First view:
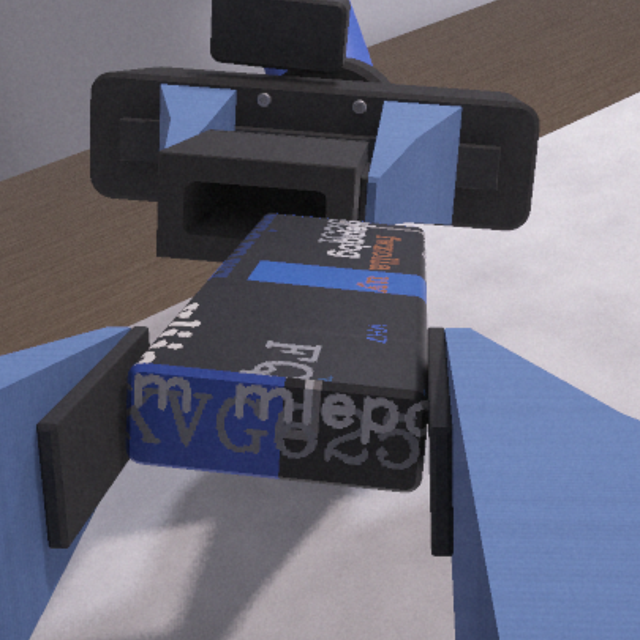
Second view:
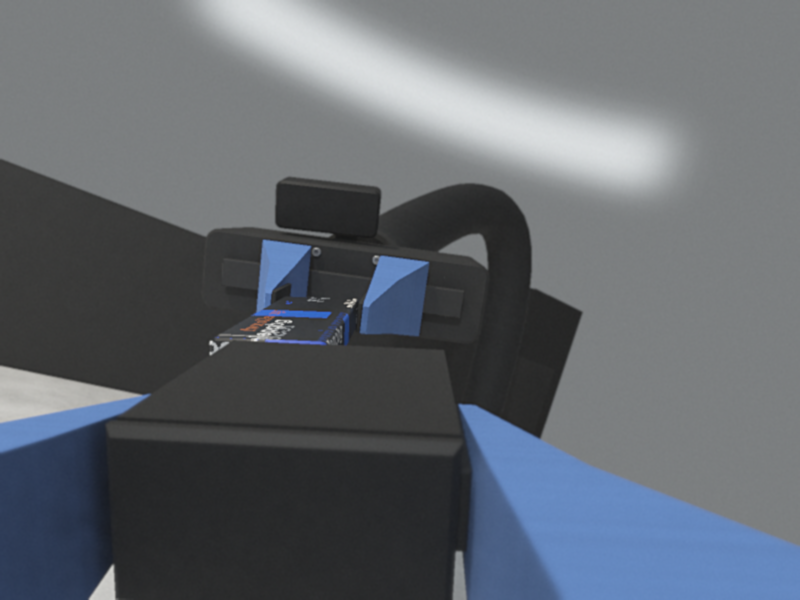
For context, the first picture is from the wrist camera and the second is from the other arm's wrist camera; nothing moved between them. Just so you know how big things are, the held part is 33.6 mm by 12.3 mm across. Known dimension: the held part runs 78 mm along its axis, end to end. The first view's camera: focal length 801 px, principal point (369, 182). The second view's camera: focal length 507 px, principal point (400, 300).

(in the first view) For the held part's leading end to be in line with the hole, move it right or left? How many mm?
left, 23.7 mm
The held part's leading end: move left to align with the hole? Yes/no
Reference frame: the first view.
yes
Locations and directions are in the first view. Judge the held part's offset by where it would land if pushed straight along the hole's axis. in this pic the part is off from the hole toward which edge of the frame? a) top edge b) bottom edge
b
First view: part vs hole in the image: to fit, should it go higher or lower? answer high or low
high
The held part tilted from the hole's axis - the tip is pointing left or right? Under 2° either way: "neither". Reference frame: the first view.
neither
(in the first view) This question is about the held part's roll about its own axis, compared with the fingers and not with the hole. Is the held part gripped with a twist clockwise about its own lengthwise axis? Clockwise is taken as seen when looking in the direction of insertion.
yes
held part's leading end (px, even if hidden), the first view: (341, 248)
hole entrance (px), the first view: (254, 213)
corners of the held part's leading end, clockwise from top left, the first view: (266, 215), (421, 230), (417, 280), (263, 265)
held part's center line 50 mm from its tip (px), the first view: (308, 336)
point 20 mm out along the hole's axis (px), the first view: (235, 233)
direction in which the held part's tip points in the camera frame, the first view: [0.06, -0.18, 0.98]
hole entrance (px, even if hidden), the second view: (337, 400)
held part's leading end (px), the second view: (267, 361)
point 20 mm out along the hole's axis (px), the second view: (348, 373)
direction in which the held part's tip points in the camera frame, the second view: [-0.03, 0.16, -0.99]
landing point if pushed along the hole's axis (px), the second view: (234, 393)
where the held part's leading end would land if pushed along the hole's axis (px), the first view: (352, 219)
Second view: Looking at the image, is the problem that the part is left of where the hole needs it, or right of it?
It's left of it.
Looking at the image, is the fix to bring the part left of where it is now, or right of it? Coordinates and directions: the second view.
The fix is to bring it right.
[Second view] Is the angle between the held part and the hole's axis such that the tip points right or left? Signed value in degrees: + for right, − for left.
0.0
